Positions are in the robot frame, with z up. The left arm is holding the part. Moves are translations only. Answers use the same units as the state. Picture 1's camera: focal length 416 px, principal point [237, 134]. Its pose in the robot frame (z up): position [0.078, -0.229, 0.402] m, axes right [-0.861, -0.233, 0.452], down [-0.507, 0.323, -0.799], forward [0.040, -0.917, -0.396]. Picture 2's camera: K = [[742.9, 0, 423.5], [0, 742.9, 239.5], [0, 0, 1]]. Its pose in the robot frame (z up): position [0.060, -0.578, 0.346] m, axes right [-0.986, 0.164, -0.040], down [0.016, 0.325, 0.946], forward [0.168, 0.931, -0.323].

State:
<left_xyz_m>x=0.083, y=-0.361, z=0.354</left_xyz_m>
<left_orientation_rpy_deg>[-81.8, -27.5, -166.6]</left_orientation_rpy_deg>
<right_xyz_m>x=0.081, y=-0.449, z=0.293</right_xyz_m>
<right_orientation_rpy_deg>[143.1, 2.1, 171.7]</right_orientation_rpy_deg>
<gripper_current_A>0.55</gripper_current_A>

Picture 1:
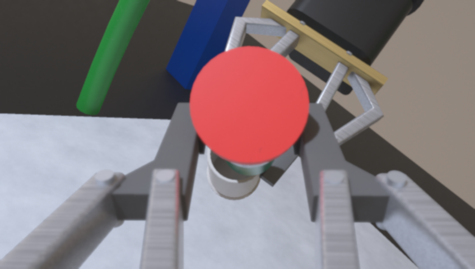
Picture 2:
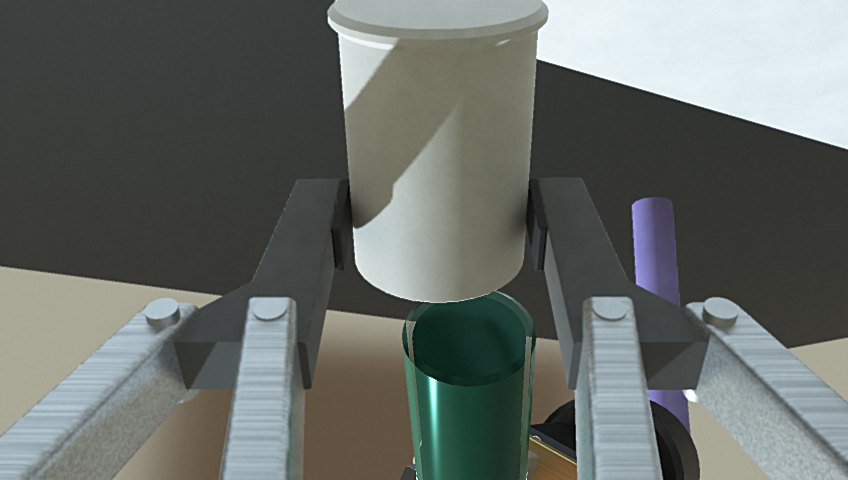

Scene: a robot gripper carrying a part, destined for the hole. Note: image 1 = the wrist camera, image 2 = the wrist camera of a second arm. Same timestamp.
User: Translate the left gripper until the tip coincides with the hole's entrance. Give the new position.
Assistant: x=0.088, y=-0.374, z=0.342
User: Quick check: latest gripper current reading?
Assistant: 0.55 A
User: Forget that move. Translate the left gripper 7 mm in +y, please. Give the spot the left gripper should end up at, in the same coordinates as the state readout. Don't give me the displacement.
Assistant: x=0.083, y=-0.354, z=0.354
